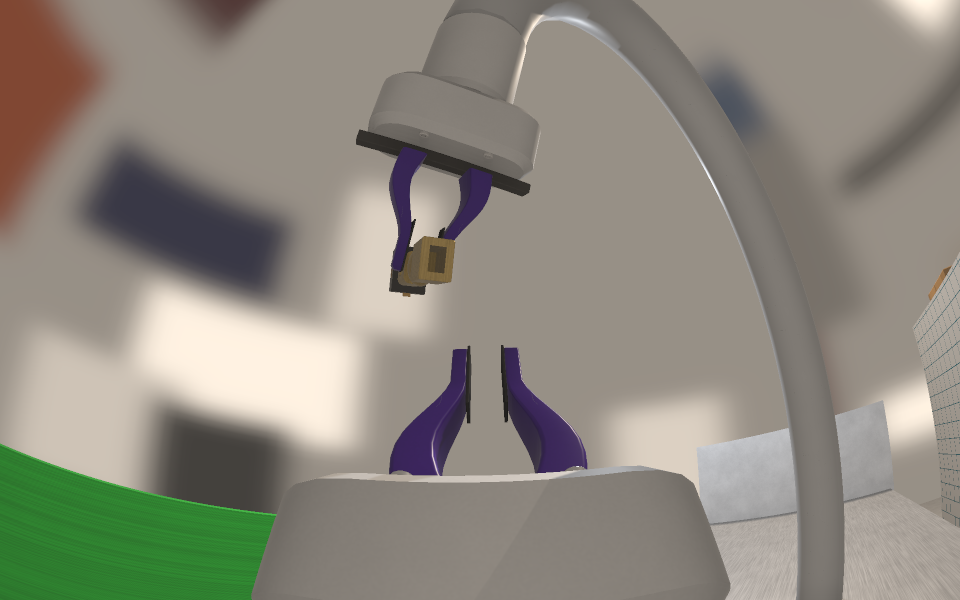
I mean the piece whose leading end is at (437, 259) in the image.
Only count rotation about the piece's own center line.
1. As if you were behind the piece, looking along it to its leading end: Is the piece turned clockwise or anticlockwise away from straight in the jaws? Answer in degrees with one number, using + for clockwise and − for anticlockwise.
8
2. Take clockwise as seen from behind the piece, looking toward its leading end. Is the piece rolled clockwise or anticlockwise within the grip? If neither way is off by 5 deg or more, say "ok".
clockwise
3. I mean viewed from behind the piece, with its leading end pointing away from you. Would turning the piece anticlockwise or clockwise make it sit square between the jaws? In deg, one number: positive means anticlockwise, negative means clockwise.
8
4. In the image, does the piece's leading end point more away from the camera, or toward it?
toward
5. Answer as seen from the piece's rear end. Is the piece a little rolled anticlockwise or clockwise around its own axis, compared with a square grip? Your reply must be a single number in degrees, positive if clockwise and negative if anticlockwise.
8
